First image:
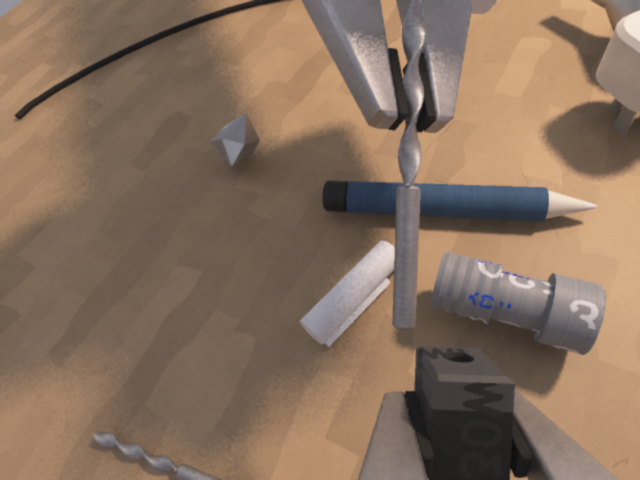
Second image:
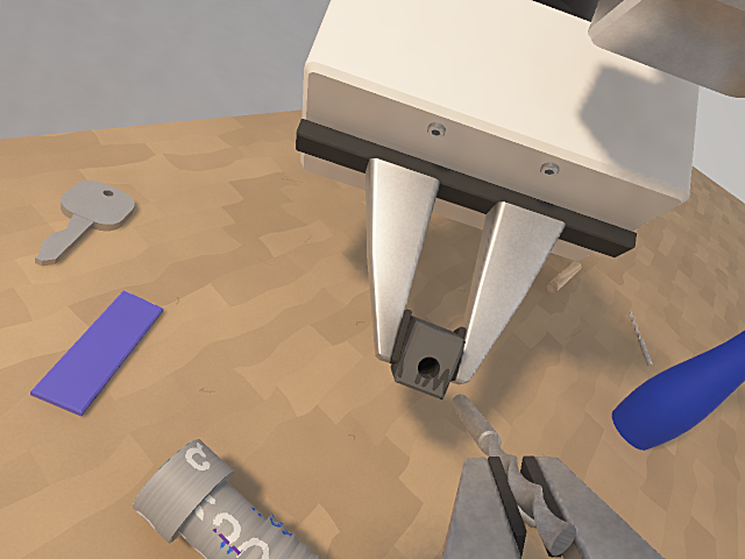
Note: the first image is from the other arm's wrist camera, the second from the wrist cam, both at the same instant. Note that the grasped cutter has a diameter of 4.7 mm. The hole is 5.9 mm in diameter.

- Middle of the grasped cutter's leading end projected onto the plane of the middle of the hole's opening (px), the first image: (403, 347)
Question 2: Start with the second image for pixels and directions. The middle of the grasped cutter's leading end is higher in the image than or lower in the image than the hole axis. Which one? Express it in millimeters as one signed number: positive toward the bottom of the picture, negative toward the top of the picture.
8.1
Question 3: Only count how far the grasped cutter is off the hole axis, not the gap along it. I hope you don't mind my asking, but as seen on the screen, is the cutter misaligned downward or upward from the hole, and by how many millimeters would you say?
Downward, 8.1 mm
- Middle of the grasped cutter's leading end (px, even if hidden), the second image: (460, 402)
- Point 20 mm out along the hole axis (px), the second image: (442, 387)
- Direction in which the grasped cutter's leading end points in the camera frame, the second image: [-0.04, -0.04, 1.00]
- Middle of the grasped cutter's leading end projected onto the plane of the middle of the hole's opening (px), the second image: (456, 398)
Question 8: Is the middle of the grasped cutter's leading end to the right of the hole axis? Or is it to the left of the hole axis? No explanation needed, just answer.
Right
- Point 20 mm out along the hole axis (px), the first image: (462, 254)
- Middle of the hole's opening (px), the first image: (458, 357)
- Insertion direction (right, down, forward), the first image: [-0.02, 1.00, 0.07]
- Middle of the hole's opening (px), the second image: (429, 368)
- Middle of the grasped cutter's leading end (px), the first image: (403, 327)
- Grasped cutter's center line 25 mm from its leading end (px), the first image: (407, 204)
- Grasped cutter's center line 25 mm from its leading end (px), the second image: (485, 437)
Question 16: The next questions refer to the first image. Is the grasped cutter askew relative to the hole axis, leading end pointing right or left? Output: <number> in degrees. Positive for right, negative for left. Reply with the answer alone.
0
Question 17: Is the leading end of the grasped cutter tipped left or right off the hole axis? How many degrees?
0°
